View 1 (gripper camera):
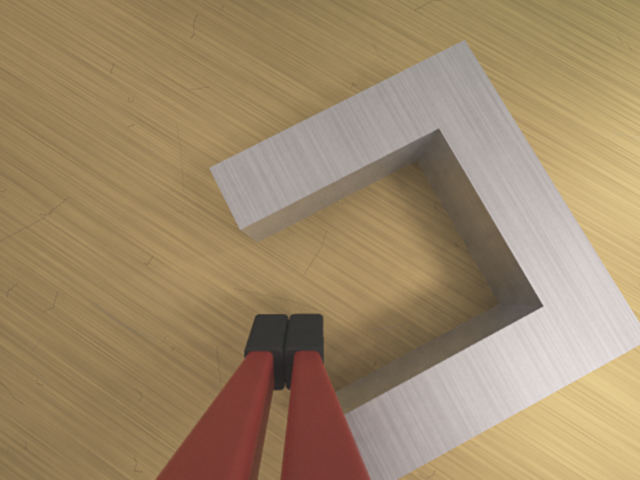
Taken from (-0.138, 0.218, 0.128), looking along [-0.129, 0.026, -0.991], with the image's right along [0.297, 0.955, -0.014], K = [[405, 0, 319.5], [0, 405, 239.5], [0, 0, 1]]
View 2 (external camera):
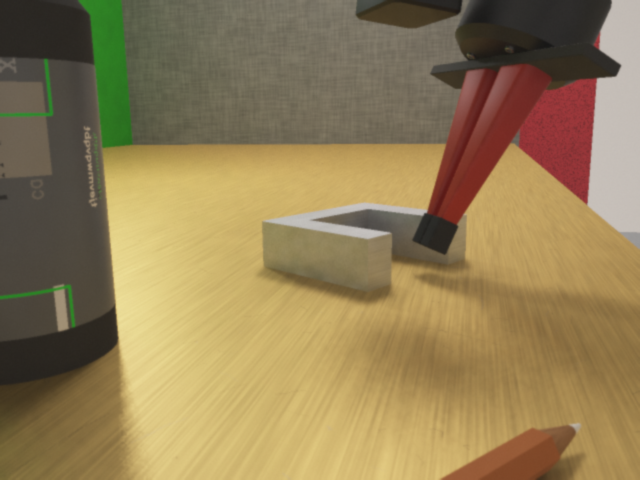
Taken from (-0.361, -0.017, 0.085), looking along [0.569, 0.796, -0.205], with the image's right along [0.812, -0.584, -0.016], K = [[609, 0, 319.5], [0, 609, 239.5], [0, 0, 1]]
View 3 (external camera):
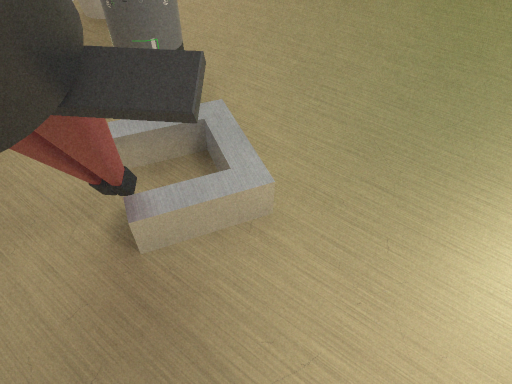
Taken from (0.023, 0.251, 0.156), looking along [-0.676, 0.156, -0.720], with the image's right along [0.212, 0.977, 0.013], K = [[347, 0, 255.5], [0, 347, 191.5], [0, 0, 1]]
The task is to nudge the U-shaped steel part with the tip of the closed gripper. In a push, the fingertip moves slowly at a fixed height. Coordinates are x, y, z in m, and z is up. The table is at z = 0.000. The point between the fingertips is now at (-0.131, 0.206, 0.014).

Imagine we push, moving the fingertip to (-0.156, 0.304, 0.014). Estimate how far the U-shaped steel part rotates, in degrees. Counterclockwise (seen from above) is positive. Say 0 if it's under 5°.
0

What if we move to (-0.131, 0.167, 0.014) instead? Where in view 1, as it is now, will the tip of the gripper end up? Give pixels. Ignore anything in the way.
(154, 375)

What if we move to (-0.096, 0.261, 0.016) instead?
(527, 399)

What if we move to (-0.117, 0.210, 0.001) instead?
(318, 368)

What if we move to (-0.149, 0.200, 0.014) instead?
(250, 275)
